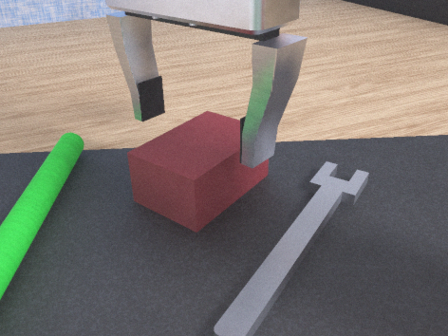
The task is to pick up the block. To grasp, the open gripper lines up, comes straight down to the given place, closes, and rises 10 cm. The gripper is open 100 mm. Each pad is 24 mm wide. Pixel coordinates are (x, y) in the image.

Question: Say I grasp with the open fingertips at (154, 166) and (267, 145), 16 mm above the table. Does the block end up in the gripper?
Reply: No.
